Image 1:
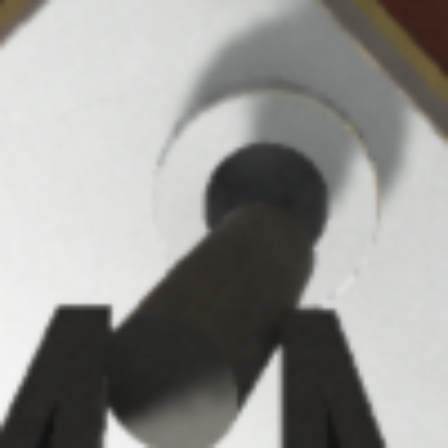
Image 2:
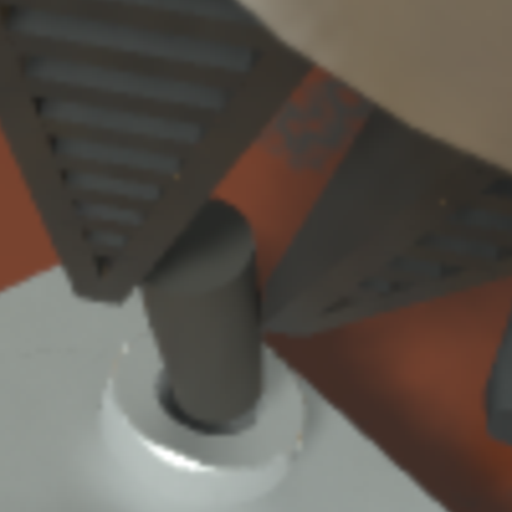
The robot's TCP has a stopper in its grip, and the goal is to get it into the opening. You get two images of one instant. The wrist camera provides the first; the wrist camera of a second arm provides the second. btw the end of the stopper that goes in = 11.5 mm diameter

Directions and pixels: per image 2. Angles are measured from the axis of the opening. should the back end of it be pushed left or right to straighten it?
right
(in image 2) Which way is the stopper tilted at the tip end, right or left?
Right
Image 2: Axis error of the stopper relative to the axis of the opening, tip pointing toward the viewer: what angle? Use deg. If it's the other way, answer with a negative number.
-14.9
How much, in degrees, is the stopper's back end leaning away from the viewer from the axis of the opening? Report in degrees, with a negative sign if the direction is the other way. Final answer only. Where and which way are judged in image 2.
-14.9
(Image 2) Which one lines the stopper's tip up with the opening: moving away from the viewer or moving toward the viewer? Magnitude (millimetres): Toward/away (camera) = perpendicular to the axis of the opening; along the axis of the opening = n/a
Away, 2.9 mm
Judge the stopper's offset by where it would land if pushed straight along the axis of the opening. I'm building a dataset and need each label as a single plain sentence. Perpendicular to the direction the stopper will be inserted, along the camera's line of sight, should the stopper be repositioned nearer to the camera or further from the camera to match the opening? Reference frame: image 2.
It should be repositioned further from the camera.
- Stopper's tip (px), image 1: (266,250)
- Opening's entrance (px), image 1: (266,205)
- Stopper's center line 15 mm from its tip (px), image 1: (208,329)
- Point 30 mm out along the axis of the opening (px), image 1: (269,308)
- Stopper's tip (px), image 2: (219,385)
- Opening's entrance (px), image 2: (209,394)
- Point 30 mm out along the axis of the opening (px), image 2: (279,186)
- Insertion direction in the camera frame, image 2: [-0.16, 0.63, 0.76]
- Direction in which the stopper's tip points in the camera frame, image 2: [0.19, 0.50, 0.85]
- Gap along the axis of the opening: 4.6 mm
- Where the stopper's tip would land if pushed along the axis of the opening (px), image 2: (209,414)
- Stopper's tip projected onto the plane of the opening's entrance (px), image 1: (265,236)
